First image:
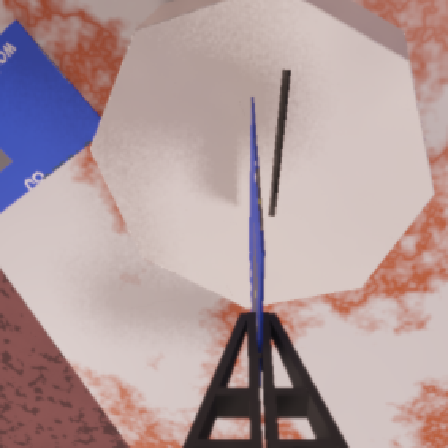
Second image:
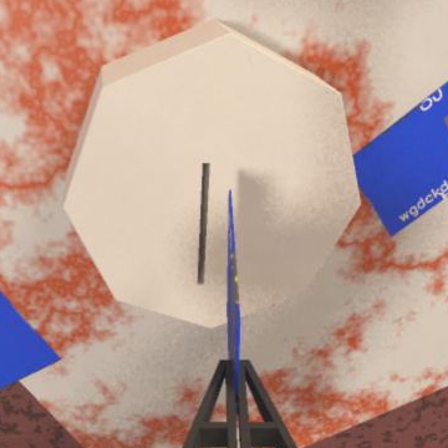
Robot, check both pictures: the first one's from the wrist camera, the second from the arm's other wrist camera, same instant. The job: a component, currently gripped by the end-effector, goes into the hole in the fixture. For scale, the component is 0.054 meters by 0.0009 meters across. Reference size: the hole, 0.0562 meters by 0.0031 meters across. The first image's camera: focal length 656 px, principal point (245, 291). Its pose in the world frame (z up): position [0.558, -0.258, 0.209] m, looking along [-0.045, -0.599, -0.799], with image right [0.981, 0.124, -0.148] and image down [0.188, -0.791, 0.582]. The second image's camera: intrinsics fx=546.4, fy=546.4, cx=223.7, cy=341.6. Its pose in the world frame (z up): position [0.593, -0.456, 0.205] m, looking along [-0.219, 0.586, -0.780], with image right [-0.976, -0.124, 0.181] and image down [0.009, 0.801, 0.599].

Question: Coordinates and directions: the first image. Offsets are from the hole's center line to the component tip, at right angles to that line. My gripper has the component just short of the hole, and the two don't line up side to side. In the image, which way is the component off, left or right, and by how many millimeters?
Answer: Left, 6.4 mm
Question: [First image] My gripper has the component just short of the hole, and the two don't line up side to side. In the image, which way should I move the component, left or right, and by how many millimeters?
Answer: Right, 6.4 mm
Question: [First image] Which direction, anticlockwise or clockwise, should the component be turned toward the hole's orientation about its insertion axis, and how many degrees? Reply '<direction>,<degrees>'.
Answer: clockwise,3
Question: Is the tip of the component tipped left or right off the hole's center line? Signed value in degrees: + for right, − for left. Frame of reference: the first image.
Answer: -9
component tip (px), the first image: (250, 176)
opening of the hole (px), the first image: (278, 148)
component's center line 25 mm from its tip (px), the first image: (252, 215)
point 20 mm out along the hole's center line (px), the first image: (272, 172)
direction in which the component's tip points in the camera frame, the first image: [-0.02, -0.60, 0.80]
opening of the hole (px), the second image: (203, 228)
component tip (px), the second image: (228, 255)
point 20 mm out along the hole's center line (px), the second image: (210, 249)
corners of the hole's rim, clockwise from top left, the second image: (202, 163), (210, 163), (203, 284), (197, 284)
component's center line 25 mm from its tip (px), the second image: (230, 287)
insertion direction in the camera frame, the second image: [-0.18, -0.60, 0.78]
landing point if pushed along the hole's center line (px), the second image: (217, 227)
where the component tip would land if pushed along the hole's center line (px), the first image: (260, 146)
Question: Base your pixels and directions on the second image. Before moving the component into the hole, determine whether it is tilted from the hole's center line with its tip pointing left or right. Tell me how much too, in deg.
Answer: right, 9 degrees
